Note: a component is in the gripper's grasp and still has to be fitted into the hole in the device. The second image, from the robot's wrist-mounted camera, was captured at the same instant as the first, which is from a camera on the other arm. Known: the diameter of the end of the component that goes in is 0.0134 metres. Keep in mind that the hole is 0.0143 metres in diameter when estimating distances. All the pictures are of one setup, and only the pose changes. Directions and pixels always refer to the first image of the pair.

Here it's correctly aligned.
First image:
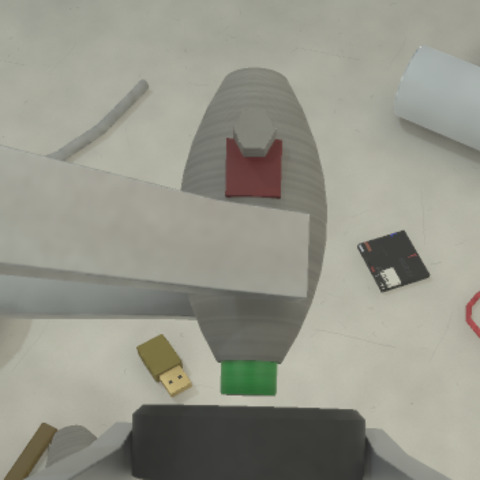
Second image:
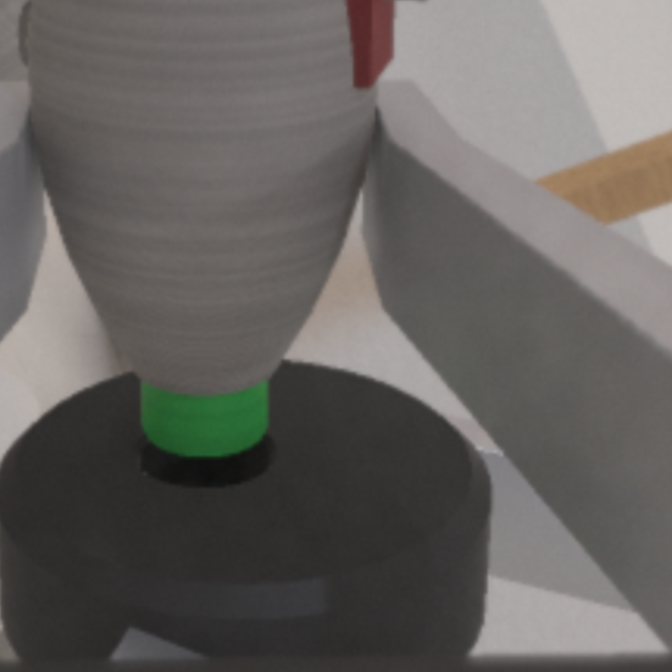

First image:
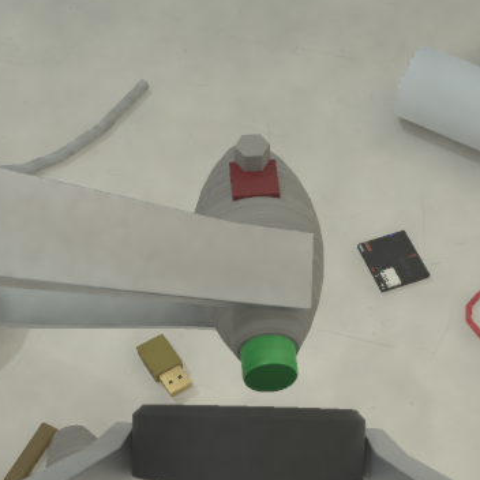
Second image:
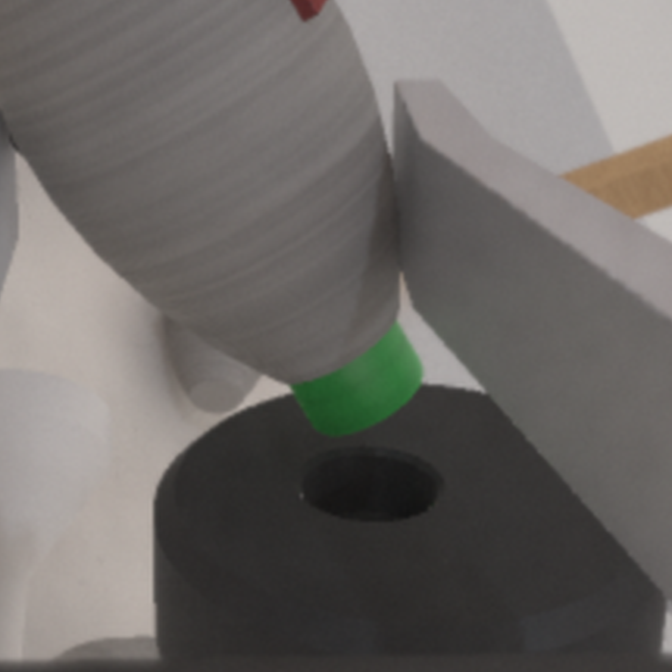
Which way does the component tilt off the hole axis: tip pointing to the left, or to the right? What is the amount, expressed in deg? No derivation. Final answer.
right, 6.1°
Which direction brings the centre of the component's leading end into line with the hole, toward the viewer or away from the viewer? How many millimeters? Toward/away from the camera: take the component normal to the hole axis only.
toward, 1.3 mm
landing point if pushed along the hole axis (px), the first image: [269, 407]

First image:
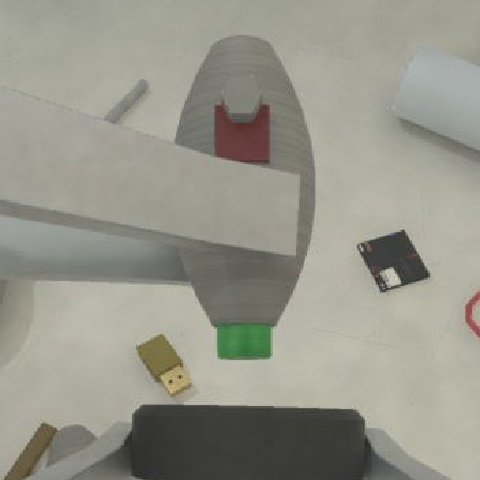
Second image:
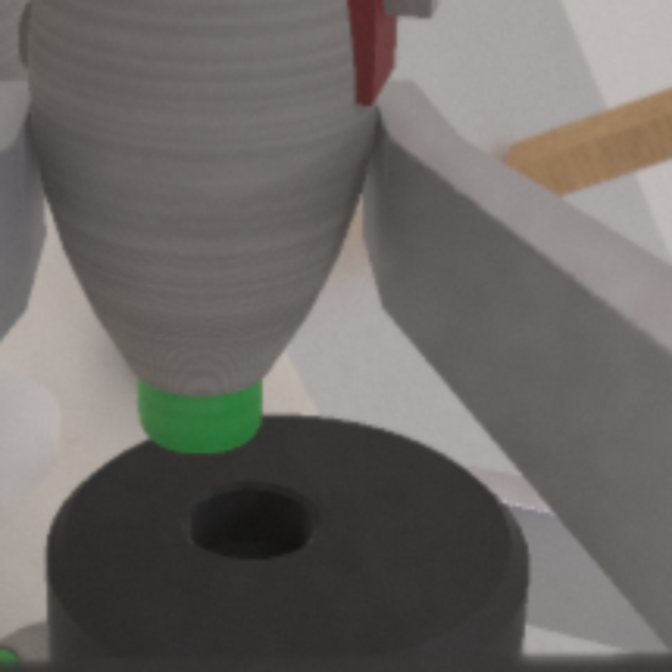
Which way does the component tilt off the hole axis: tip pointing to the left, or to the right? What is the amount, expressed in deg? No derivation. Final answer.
right, 1.9°
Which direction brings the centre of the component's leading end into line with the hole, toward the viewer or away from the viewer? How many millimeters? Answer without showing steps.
toward, 5.6 mm
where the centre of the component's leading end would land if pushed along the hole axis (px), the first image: [243, 407]
